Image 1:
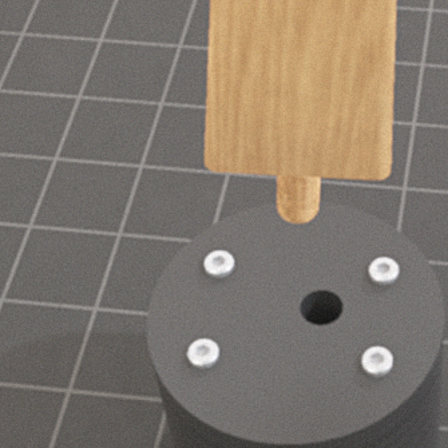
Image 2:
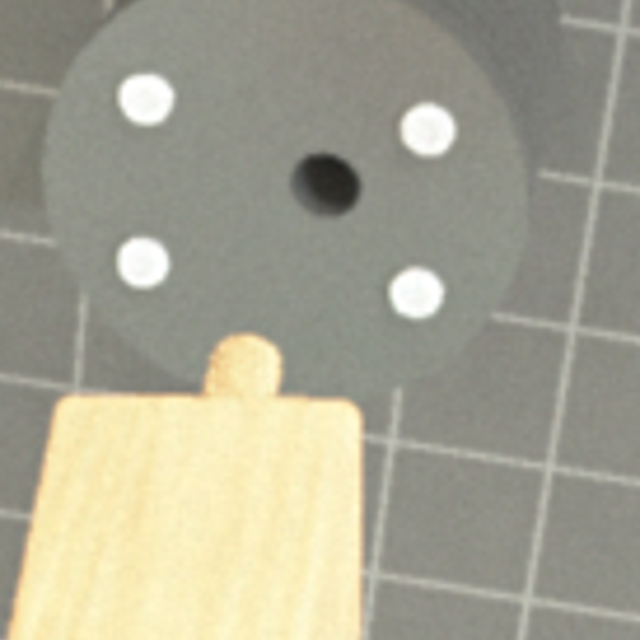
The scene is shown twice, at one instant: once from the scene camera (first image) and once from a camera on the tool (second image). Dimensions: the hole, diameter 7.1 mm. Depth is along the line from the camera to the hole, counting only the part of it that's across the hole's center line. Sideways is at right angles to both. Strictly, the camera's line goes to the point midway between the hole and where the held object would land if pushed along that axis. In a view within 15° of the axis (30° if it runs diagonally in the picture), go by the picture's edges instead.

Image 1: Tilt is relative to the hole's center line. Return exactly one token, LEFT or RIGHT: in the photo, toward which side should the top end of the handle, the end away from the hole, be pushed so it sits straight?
LEFT

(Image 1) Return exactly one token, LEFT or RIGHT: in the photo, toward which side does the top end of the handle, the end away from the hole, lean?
RIGHT

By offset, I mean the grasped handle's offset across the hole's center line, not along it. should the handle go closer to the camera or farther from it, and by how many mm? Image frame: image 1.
farther from the camera, 3.2 mm

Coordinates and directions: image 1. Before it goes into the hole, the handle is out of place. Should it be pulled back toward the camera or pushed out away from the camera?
Pushed out

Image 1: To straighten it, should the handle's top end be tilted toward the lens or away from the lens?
Away from the lens, 4 degrees.

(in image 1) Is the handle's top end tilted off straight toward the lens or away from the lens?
Toward the lens, 4 degrees.

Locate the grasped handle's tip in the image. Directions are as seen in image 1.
(297, 207)

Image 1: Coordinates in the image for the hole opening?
(321, 307)

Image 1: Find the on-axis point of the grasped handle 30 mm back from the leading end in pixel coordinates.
(302, 65)

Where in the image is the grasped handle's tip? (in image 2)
(245, 363)

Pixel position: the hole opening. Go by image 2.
(325, 185)

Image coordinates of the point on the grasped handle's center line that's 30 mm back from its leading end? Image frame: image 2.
(199, 582)

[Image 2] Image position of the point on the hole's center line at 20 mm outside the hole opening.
(287, 281)

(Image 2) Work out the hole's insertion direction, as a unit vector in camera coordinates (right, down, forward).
[0.06, -0.37, 0.93]

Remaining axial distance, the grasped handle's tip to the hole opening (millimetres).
29.1 mm

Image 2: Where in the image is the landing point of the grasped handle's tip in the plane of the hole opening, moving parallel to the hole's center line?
(305, 215)

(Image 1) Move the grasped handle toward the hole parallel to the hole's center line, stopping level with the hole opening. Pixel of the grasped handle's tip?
(308, 325)

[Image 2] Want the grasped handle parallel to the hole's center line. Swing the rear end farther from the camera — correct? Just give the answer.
No
